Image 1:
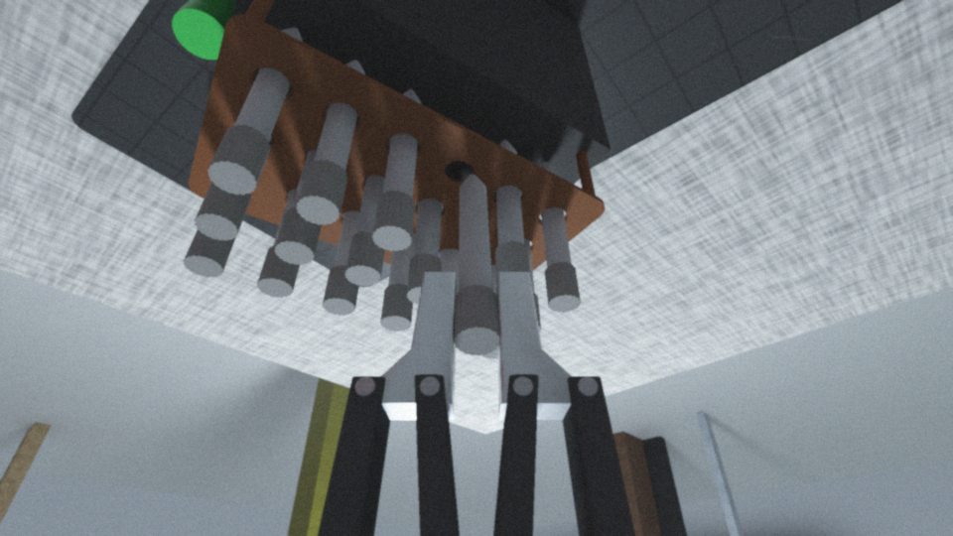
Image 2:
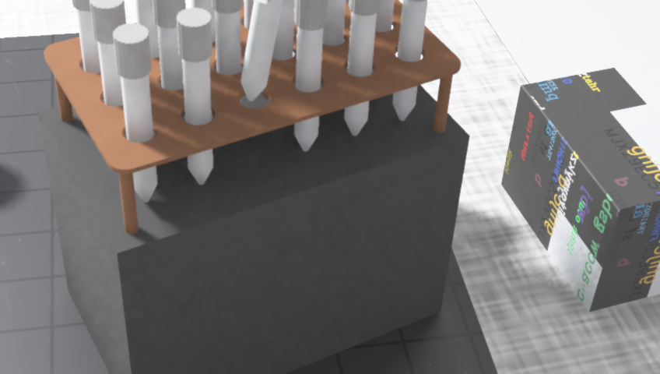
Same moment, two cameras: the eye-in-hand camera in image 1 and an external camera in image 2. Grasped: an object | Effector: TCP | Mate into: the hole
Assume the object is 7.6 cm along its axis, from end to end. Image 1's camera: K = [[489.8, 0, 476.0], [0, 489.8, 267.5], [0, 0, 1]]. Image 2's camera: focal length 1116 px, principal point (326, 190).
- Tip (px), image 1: (472, 176)
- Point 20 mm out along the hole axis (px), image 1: (457, 212)
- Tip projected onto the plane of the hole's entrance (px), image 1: (472, 170)
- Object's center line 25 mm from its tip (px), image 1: (473, 218)
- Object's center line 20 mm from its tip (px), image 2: (258, 58)
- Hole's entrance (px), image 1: (458, 173)
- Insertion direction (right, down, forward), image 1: [-0.01, -0.80, 0.60]

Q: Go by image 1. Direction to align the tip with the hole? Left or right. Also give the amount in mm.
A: 5 mm left

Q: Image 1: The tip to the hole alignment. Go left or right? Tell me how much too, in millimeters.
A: 5 mm left
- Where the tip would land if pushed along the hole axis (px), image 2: (250, 106)
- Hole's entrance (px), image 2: (254, 97)
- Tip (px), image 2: (250, 98)
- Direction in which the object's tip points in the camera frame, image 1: [-0.02, -0.69, 0.72]
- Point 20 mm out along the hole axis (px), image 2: (254, 54)

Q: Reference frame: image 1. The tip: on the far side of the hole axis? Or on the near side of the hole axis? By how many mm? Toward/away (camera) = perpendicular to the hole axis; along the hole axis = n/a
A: 2 mm to the near side

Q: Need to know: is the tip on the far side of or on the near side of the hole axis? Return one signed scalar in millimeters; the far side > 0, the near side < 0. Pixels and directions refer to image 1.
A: -2

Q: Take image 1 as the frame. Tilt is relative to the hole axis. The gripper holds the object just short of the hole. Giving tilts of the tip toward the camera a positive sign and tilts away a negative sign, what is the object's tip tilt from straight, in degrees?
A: -10°

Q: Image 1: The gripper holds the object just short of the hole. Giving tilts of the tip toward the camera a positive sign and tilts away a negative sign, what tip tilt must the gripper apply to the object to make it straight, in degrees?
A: +10°
